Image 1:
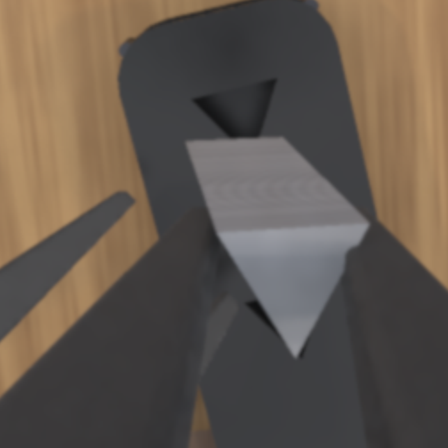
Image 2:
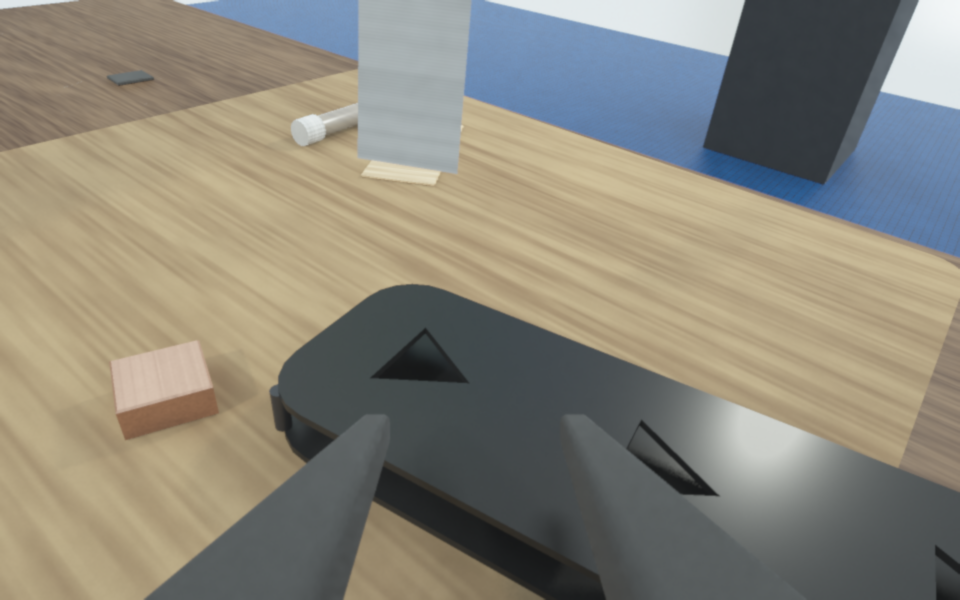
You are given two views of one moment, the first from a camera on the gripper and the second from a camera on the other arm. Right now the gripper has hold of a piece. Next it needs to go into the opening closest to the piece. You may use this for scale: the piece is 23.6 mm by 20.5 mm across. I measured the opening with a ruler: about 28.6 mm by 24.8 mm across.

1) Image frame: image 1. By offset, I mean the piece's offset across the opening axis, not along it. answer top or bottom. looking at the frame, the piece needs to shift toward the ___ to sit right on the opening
bottom

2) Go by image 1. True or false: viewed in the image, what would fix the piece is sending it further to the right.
True

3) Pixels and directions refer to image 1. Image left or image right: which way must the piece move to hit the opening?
Image right

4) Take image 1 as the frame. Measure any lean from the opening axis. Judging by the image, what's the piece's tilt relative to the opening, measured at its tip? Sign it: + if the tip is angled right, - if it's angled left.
-6.3°

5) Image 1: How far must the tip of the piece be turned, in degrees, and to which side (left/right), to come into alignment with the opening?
6.3 degrees, right

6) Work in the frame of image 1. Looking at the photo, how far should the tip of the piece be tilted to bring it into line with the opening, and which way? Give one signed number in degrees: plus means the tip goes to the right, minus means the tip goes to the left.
6.3°

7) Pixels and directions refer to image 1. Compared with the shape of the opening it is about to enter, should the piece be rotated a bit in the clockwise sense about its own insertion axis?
No

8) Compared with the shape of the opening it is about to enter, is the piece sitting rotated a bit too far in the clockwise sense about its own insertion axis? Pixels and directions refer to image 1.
Yes

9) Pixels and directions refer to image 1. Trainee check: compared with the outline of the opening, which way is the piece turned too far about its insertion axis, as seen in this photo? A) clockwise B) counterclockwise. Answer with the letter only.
A

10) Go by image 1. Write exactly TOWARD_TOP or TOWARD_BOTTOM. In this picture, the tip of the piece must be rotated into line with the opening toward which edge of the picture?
TOWARD_TOP

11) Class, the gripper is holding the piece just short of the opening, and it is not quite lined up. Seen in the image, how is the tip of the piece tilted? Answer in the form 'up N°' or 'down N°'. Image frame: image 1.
down 3.9°
